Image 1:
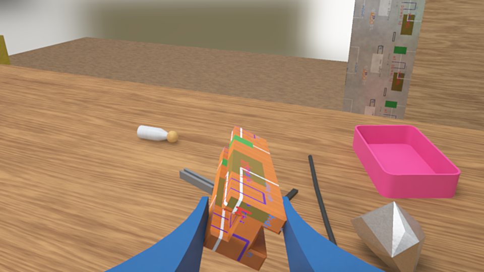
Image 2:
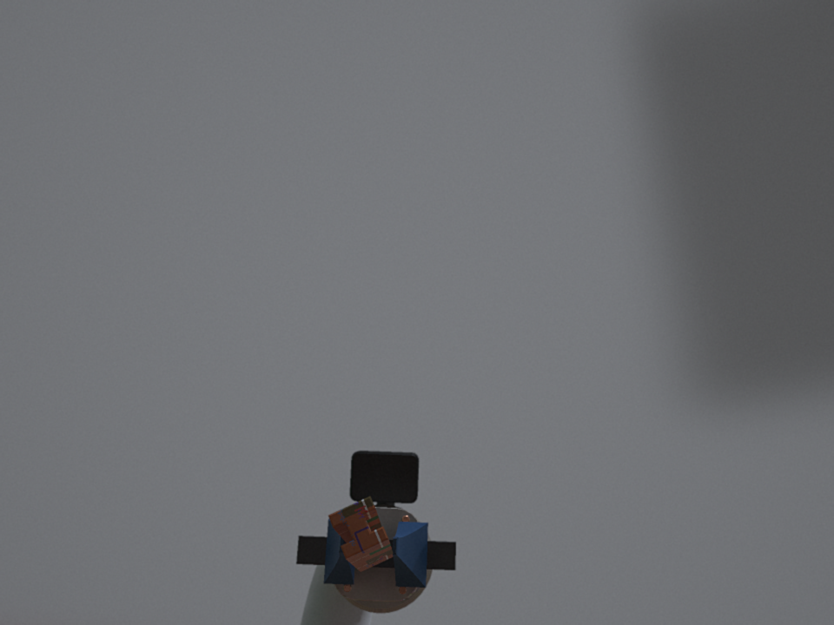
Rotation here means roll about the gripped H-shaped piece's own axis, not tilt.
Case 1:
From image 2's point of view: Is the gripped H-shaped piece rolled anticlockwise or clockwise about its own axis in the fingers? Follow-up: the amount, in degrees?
anticlockwise, 27 degrees
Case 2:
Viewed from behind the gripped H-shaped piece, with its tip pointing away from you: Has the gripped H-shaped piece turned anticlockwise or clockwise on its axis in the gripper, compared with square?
clockwise
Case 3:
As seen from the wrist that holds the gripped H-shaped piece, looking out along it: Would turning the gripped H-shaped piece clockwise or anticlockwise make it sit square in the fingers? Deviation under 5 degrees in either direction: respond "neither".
anticlockwise
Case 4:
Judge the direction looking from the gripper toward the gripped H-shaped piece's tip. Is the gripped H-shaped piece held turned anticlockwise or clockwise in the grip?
clockwise
